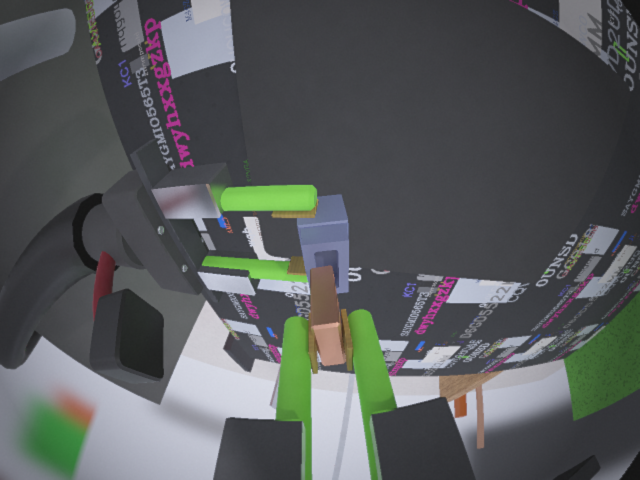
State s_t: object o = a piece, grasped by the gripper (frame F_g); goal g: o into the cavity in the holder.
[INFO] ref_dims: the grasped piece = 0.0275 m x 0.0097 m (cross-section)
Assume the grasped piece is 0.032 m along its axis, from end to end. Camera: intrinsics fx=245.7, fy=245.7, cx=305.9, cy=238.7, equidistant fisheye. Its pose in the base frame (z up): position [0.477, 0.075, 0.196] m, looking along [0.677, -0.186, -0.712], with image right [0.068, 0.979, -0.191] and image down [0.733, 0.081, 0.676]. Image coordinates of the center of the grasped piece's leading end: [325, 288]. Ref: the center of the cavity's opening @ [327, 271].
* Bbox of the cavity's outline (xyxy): [313, 249, 339, 290]
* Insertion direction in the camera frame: [-0.03, -0.68, 0.74]
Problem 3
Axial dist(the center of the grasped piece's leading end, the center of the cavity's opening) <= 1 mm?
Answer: No
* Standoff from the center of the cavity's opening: 7.9 mm
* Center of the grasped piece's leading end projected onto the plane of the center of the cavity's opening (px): [323, 275]
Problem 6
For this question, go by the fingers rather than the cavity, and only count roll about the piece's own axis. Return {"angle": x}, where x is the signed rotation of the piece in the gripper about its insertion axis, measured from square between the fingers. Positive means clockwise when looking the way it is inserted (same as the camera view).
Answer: {"angle": -4}
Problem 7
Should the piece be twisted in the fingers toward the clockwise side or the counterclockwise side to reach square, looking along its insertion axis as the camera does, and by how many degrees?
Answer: the clockwise side, 4 degrees
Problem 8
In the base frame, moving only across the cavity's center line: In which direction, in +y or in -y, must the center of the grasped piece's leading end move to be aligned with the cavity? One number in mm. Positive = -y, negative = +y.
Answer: -1.8
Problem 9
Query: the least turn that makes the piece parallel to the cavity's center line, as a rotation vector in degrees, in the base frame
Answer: [-1, 11, -2]
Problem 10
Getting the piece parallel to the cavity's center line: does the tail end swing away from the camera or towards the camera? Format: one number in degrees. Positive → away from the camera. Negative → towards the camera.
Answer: 11
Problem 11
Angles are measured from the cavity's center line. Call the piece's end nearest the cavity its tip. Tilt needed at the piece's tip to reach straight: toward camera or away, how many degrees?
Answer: Toward, 11°
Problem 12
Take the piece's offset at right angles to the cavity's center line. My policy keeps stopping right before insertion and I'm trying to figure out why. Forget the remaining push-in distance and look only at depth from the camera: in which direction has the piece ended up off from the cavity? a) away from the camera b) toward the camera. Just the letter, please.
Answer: a
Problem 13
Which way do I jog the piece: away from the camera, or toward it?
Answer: toward
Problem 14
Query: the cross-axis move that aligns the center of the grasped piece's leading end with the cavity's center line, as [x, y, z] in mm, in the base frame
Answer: [-2.5, 1.8, -0.4]
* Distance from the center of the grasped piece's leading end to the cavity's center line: 3.1 mm
